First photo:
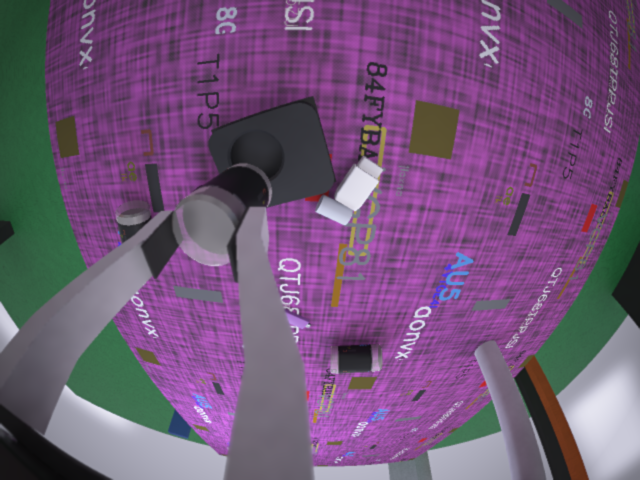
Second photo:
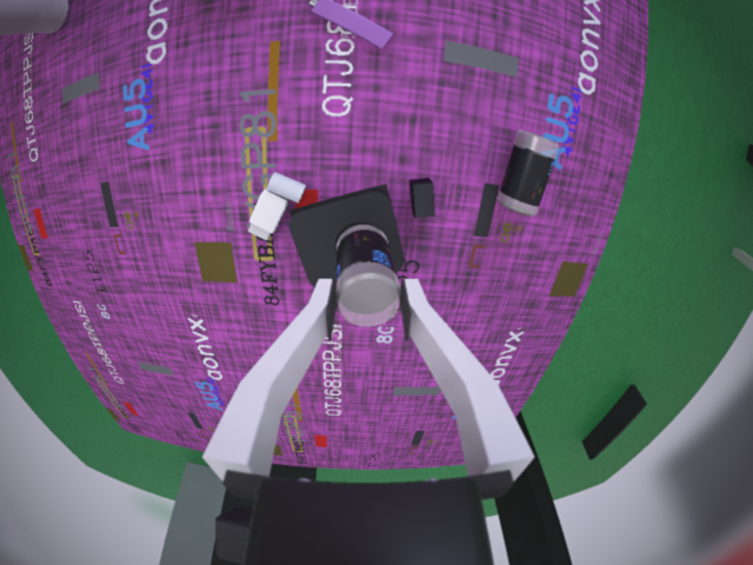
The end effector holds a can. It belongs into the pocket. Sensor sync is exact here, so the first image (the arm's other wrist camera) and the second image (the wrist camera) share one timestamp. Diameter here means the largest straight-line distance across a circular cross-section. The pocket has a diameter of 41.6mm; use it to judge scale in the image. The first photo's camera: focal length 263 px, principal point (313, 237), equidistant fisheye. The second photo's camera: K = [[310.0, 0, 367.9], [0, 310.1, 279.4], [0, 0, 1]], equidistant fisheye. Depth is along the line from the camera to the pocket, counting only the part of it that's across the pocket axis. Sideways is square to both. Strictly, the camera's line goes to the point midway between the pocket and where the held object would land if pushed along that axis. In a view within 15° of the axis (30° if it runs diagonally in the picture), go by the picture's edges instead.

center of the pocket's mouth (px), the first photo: (255, 157)
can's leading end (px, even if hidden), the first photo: (245, 189)
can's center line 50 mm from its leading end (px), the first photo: (217, 219)
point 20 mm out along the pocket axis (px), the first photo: (249, 166)
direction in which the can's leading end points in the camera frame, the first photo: [0.07, -0.47, 0.88]
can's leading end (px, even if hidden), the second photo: (362, 247)
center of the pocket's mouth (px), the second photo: (361, 247)
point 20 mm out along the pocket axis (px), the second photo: (360, 257)
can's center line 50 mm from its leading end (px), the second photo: (367, 286)
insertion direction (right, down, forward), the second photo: [0.00, -0.46, 0.89]
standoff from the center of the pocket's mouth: 32 mm
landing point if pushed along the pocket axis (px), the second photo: (363, 233)
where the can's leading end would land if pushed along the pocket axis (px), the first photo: (254, 173)
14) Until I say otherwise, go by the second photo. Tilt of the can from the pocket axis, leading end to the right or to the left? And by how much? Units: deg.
left, 4°
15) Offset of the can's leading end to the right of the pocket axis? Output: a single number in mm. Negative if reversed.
1
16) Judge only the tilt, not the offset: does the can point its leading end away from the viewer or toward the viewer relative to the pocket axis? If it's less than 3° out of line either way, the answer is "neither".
toward
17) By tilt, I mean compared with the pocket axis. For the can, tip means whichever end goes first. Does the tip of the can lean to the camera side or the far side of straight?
It leans to the camera side, by 6°.
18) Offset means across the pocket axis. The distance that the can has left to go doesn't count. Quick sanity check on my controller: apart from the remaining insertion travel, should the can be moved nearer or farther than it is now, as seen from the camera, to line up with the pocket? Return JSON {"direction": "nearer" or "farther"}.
{"direction": "farther"}
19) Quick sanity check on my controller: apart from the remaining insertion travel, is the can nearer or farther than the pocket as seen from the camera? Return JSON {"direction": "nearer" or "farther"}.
{"direction": "nearer"}
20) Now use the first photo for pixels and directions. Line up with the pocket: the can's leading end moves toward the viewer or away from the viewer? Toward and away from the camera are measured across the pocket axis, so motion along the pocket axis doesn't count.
toward
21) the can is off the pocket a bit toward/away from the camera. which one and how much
away, 12 mm
